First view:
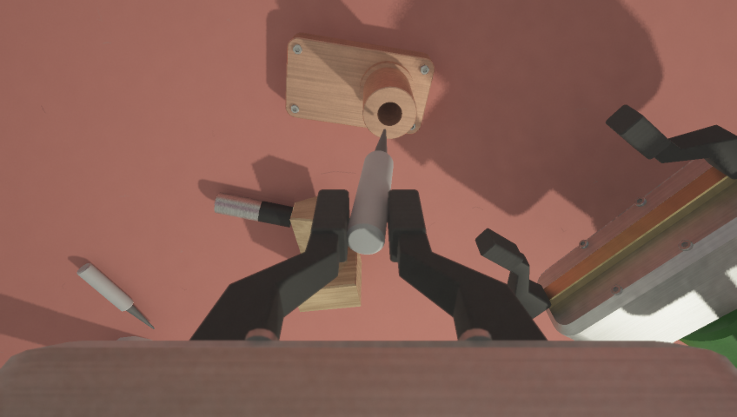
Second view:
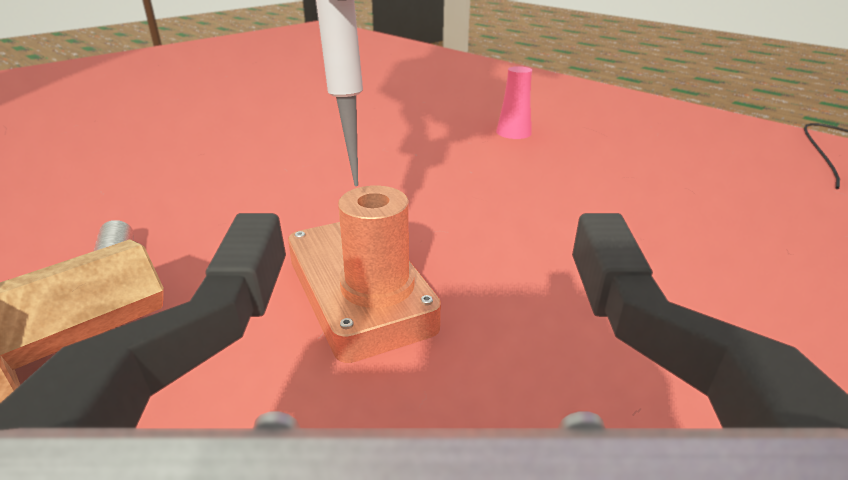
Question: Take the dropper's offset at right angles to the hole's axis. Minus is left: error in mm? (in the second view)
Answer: -6 mm
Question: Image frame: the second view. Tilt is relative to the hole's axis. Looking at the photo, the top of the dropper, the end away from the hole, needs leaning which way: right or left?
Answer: right
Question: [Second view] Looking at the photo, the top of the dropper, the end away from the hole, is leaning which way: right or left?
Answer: left
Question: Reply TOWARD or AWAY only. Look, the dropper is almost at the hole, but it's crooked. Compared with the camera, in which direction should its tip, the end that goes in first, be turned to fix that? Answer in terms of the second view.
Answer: AWAY
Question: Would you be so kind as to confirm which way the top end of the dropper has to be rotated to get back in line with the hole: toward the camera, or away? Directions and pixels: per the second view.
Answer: Toward
